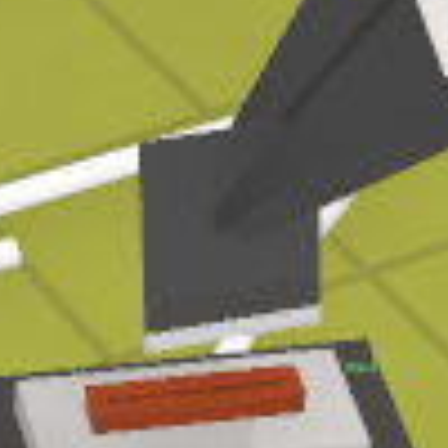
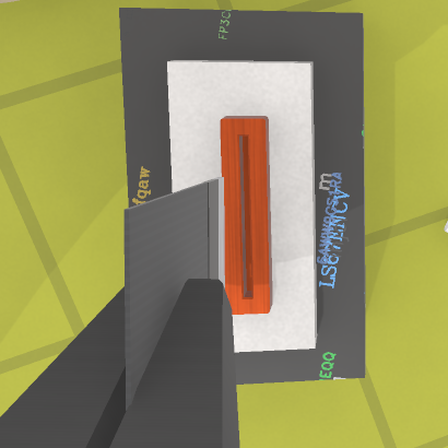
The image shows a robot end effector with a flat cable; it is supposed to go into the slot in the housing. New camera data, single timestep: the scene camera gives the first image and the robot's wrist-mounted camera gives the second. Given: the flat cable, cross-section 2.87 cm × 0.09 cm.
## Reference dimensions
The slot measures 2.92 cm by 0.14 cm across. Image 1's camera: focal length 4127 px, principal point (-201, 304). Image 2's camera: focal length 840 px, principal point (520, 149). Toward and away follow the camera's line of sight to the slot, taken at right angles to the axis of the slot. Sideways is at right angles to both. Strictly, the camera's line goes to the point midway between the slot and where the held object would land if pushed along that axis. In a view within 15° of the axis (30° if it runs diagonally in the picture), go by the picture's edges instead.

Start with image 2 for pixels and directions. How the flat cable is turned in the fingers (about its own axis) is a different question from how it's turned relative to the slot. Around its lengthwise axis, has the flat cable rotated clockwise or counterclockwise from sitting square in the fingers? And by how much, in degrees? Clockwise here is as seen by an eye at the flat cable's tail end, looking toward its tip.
0°

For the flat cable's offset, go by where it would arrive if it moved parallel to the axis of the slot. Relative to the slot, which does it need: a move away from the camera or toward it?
toward

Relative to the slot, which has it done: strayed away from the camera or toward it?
away

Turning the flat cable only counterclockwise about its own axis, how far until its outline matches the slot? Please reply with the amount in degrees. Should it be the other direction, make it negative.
0

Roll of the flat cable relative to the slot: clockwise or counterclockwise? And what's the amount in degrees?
0°

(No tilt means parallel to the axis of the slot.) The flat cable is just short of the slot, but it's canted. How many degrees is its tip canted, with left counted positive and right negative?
-6°

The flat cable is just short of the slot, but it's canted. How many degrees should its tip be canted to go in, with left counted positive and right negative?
+6°

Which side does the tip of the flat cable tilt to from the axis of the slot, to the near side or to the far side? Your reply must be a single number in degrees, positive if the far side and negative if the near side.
3

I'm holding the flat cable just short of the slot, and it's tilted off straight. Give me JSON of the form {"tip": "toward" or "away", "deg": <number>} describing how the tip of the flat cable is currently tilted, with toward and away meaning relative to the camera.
{"tip": "away", "deg": 3}
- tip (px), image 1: (233, 335)
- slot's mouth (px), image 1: (195, 389)
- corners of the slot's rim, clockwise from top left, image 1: (106, 396), (281, 377), (283, 383), (108, 401)
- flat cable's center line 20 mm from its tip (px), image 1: (231, 245)
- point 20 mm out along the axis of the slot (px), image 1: (203, 294)
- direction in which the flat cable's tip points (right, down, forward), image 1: [0.08, 0.72, 0.69]
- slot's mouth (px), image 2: (245, 218)
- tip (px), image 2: (221, 265)
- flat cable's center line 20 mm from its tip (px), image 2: (188, 291)
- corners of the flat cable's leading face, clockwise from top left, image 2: (218, 178), (224, 178), (224, 350), (219, 350)
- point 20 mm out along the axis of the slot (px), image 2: (227, 247)
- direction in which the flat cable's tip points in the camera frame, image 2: [-0.12, -0.05, 0.99]
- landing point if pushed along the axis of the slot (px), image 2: (233, 245)
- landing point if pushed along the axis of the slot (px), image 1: (227, 395)
